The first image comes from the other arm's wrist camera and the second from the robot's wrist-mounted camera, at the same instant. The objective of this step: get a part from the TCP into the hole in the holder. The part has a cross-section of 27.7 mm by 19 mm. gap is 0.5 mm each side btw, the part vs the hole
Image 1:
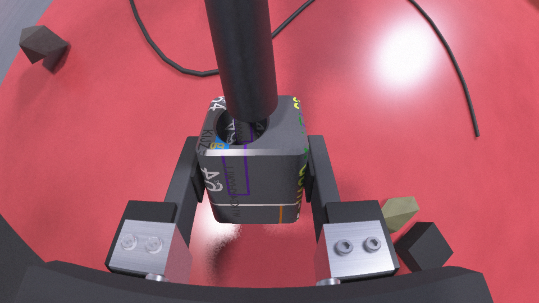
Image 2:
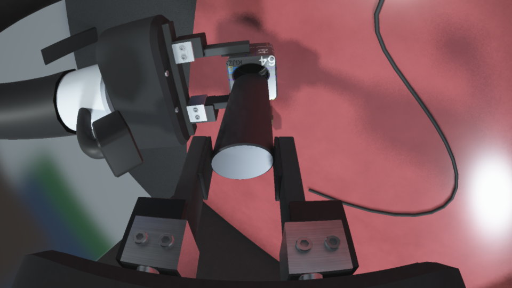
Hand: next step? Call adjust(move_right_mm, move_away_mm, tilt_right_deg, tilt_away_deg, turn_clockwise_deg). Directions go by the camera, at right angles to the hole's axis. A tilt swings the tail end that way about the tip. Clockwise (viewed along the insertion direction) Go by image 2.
adjust(-0.1, -4.7, 1, 5, 5)
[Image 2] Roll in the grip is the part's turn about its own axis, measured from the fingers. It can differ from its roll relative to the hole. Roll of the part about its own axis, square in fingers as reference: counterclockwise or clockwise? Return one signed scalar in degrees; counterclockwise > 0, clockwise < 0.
10
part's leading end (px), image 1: (252, 102)
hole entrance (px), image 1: (241, 120)
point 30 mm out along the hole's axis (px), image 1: (236, 45)
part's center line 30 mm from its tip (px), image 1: (239, 22)
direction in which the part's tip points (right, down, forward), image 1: [0.10, 0.75, 0.65]
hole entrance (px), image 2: (250, 75)
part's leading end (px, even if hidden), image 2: (250, 84)
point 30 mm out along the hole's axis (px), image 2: (249, 91)
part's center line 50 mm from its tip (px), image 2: (247, 111)
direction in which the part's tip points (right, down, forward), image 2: [0.01, -0.53, 0.85]
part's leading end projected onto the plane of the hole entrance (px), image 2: (250, 80)
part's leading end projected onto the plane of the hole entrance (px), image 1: (253, 120)
